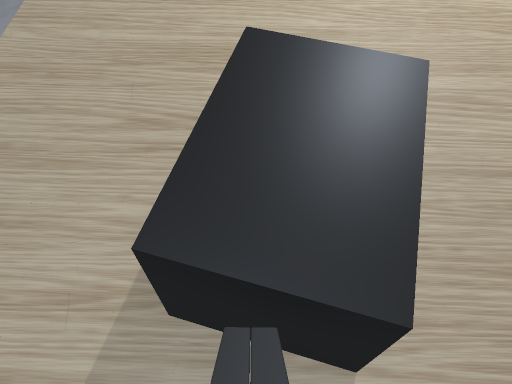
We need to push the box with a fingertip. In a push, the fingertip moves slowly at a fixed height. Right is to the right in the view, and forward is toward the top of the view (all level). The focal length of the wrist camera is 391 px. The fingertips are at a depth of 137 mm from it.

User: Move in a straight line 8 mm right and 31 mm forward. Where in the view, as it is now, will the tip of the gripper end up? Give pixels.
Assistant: [271, 258]

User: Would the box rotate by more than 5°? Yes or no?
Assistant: No
